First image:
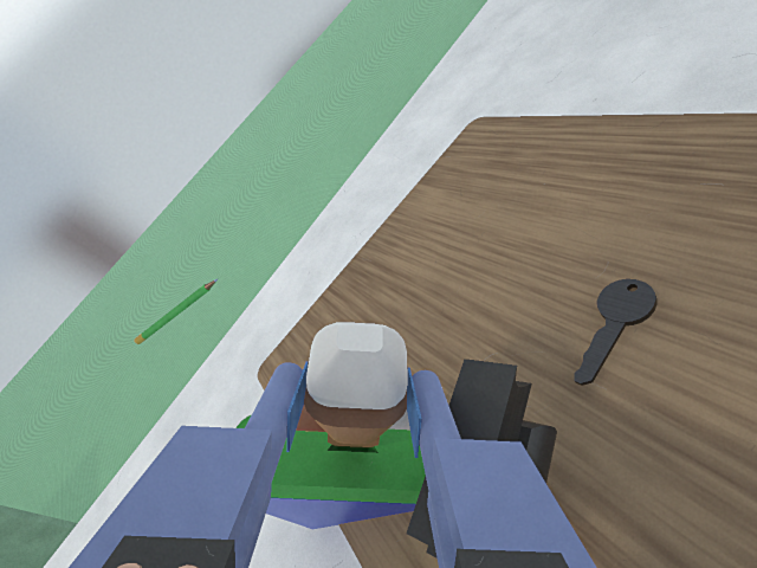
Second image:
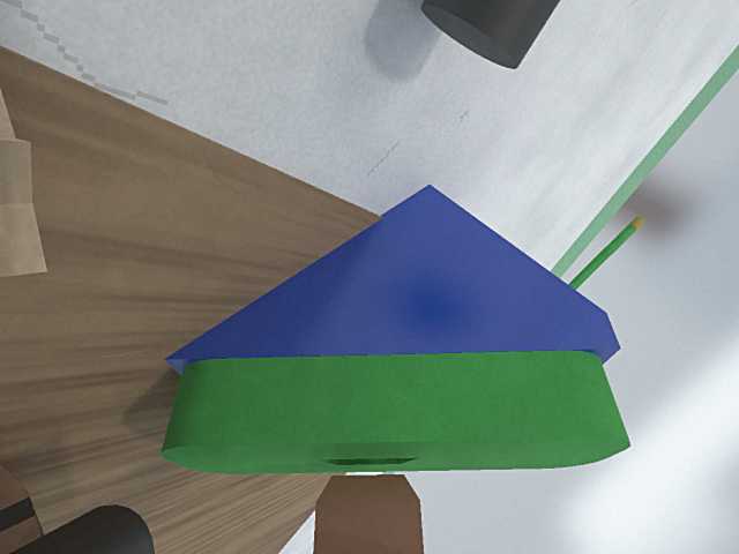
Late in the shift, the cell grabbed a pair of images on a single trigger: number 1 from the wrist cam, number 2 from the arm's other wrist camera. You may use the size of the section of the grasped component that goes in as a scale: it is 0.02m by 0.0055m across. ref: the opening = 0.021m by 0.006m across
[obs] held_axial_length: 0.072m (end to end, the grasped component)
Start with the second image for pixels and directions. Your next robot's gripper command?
It's lined up and straight, so guide it straight in.
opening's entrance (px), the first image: (353, 444)
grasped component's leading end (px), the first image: (353, 441)
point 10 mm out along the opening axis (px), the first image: (353, 434)
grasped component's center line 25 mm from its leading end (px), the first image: (355, 413)
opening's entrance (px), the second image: (368, 461)
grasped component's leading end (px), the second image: (368, 476)
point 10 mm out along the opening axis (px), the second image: (368, 517)
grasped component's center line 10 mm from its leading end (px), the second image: (368, 534)
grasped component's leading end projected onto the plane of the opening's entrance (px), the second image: (368, 461)
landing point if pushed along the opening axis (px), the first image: (353, 444)
